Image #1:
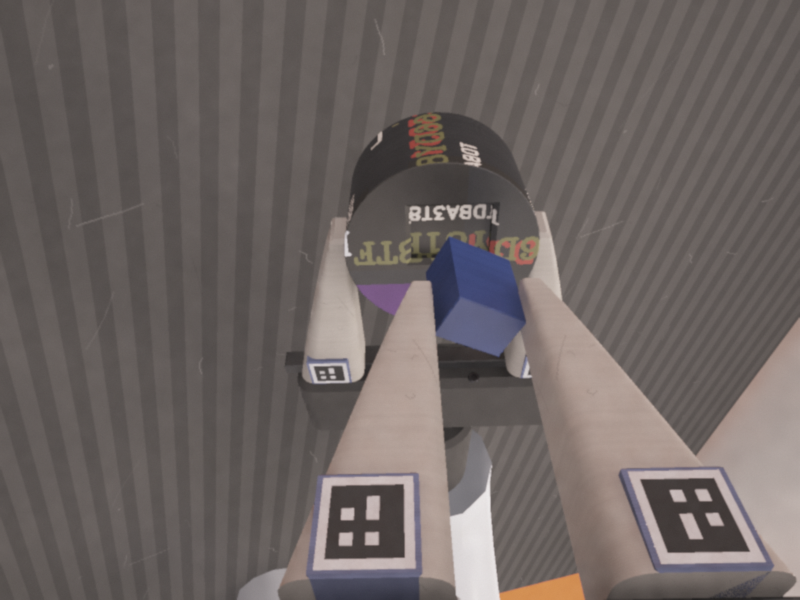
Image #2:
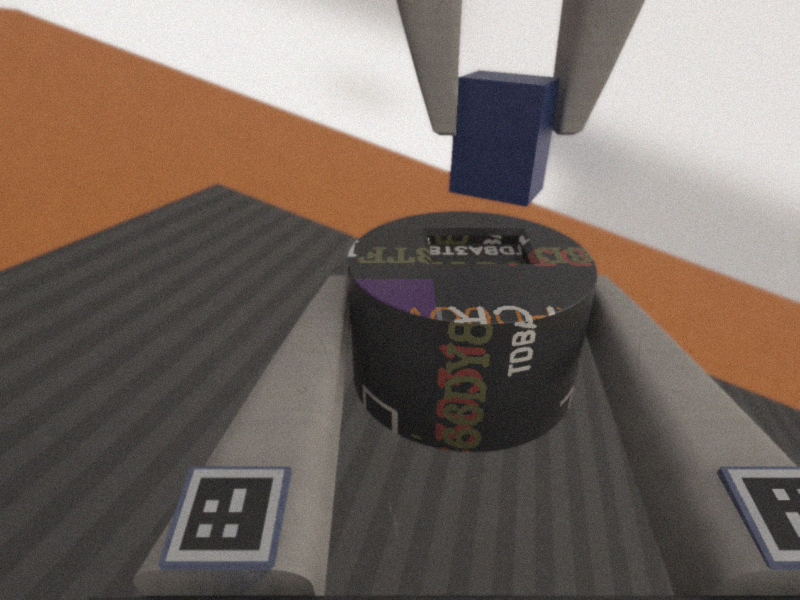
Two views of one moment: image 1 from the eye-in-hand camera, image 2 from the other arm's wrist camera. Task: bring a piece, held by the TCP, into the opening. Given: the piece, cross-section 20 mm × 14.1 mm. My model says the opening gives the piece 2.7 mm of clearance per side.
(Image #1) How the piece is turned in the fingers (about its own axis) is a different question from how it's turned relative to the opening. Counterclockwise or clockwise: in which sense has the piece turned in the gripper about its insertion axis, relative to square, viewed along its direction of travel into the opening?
Clockwise

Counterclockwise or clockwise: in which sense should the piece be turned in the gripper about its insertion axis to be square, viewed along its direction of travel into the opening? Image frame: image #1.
Counterclockwise

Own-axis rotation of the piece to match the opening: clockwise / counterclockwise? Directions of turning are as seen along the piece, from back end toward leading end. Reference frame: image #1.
Counterclockwise

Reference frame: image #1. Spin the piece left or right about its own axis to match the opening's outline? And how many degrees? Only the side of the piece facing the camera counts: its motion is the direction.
27 degrees left

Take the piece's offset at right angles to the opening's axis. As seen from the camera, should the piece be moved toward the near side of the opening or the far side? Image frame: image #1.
near

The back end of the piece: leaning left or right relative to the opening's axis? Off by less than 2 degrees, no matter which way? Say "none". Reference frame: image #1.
none
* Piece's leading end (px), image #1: (467,265)
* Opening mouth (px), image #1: (451,235)
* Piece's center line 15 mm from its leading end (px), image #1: (473,298)
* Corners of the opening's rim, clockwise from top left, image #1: (410,209), (494,206), (489,259), (411,261)
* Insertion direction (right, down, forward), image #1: [-0.01, -0.65, 0.76]
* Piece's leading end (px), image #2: (496,191)
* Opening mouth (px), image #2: (477,244)
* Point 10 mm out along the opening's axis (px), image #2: (480,209)
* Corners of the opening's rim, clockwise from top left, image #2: (428,230), (518,230), (533,261), (432,261)
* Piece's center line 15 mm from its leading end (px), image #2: (503,130)
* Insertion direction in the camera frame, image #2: [0.00, 0.86, 0.51]
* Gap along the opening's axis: 15 mm
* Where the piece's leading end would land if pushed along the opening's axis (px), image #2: (491,246)
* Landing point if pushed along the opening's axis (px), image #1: (462,236)

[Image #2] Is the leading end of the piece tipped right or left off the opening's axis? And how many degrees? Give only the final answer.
1 degree left
